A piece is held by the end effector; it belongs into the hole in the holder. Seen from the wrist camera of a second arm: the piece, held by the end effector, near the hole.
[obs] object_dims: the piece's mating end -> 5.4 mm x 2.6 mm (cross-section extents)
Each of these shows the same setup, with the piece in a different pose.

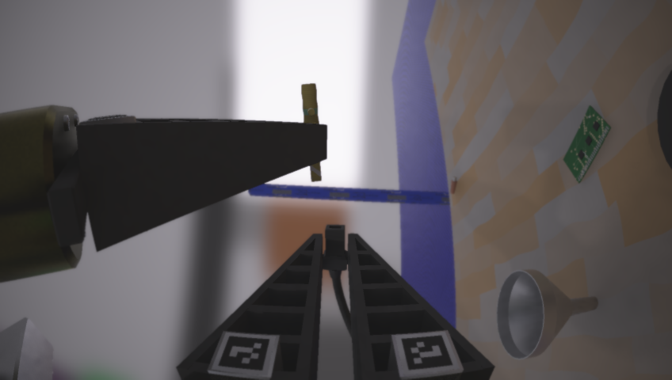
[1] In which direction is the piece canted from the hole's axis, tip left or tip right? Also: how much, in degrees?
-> right, 3°
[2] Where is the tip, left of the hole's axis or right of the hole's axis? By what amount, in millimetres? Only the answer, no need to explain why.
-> left, 9 mm
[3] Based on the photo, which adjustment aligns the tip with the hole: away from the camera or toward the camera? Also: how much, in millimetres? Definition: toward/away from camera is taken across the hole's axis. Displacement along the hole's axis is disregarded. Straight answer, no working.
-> toward, 6 mm
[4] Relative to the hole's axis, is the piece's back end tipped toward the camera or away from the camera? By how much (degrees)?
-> toward, 5°
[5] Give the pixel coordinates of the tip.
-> (316, 180)
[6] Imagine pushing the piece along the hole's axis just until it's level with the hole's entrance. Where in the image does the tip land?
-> (317, 222)

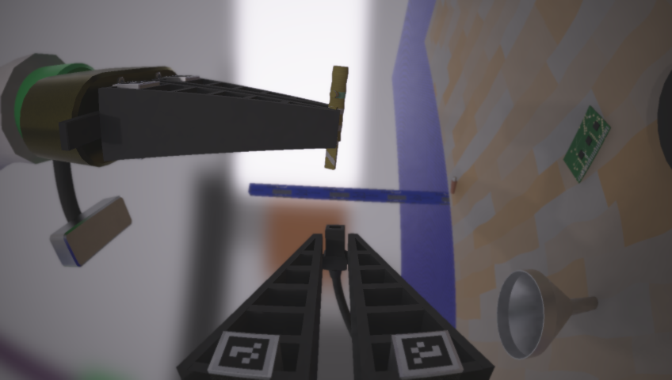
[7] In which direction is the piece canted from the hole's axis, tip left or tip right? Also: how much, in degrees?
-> left, 6°
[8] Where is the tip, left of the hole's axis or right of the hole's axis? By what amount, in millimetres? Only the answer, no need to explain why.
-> left, 2 mm
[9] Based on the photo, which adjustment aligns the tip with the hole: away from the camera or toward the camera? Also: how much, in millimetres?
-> away, 1 mm
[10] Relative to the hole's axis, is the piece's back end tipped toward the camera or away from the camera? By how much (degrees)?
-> toward, 5°
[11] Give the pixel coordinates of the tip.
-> (329, 168)
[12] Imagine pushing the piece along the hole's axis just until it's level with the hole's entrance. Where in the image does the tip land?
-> (330, 227)

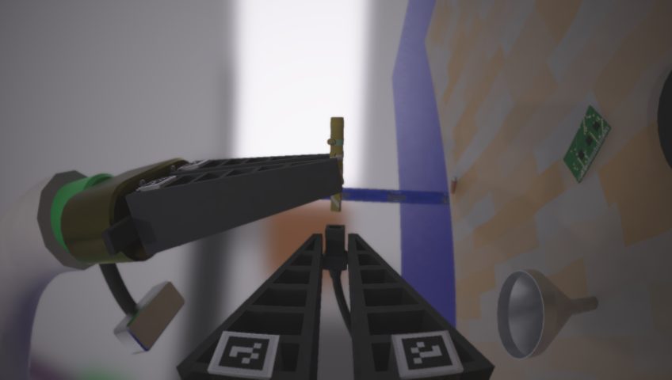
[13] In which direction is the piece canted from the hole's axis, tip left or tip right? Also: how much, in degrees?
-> left, 1°
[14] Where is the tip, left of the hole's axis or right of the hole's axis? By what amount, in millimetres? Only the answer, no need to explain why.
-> 0 mm
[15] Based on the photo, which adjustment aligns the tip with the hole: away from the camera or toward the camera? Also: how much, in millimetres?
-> toward, 6 mm
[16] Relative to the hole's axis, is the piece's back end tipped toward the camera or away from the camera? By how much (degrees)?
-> away, 9°
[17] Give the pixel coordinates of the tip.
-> (335, 211)
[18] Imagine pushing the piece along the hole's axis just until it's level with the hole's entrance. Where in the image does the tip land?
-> (335, 222)

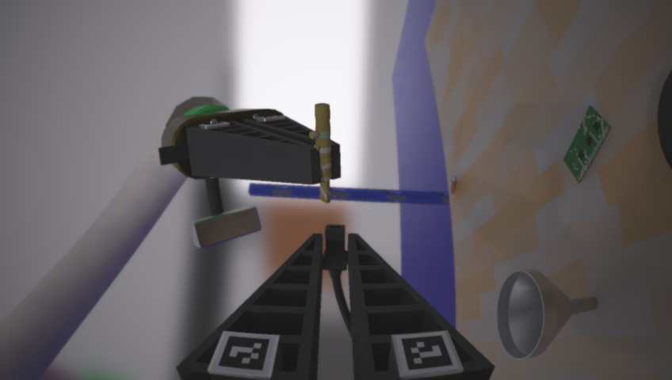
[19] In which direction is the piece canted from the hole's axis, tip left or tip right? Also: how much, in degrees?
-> right, 1°
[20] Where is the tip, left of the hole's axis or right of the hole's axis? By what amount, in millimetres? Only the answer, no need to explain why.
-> left, 5 mm
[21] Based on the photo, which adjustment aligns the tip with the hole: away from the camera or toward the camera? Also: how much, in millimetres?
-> 0 mm
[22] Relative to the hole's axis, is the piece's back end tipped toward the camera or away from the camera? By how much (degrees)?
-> toward, 11°
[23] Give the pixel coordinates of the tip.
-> (325, 201)
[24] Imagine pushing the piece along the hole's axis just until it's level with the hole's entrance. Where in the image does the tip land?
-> (325, 226)

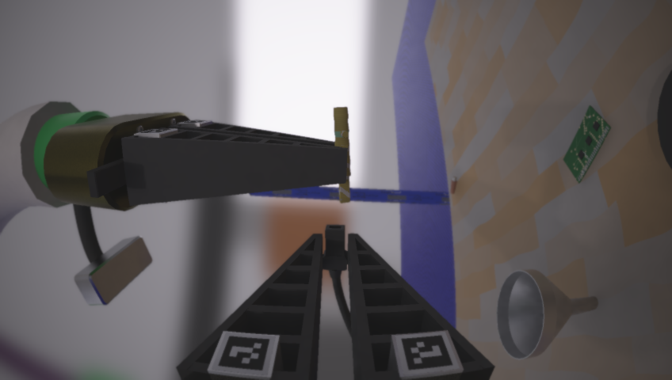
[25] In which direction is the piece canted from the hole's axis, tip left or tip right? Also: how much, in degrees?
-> right, 3°
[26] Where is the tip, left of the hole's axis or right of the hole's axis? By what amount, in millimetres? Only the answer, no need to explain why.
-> right, 5 mm
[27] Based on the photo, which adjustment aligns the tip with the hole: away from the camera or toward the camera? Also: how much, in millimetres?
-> toward, 6 mm
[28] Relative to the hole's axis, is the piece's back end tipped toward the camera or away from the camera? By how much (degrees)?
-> 0°
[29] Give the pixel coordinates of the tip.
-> (344, 202)
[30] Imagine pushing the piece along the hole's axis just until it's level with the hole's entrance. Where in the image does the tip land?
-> (344, 222)

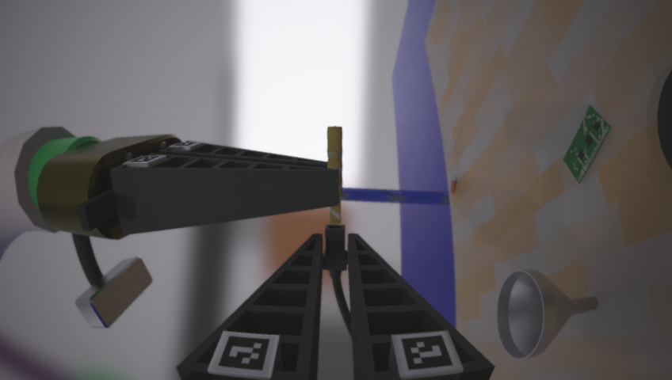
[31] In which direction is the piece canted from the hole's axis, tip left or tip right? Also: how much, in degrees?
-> 0°
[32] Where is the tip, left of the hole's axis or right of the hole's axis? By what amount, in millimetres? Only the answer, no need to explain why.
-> 0 mm
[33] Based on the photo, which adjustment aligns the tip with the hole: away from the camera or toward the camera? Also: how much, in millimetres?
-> 0 mm
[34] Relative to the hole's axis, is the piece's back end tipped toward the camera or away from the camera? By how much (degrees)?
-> 0°
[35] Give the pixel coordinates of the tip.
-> (335, 222)
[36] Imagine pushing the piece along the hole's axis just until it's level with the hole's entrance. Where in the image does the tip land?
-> (335, 226)

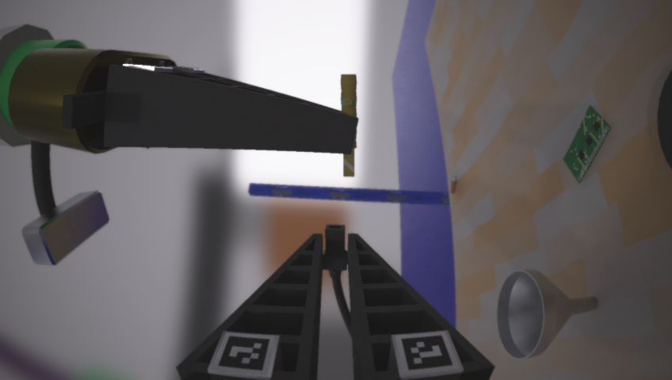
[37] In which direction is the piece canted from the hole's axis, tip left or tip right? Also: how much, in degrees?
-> 0°
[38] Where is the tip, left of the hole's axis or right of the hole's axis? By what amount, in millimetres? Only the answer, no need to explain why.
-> right, 7 mm
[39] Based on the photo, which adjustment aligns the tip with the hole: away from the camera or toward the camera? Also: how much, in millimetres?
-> 0 mm
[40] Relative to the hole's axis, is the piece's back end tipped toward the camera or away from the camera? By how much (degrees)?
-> toward, 2°
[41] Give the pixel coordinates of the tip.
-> (348, 176)
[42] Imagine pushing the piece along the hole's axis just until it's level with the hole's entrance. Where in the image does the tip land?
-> (348, 227)

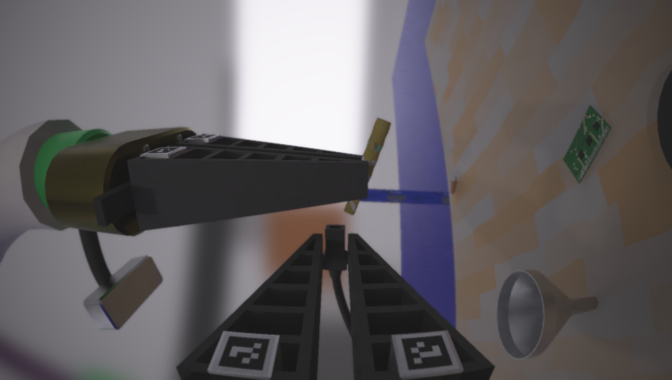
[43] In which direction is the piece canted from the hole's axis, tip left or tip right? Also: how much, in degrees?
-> left, 19°
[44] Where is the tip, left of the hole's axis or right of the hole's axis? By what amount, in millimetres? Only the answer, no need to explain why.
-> right, 7 mm
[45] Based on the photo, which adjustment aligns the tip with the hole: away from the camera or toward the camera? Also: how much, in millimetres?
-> away, 2 mm
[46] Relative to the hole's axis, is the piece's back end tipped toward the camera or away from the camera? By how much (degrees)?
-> toward, 1°
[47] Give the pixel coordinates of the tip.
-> (348, 212)
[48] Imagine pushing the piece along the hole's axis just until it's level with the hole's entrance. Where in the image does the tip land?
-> (348, 228)
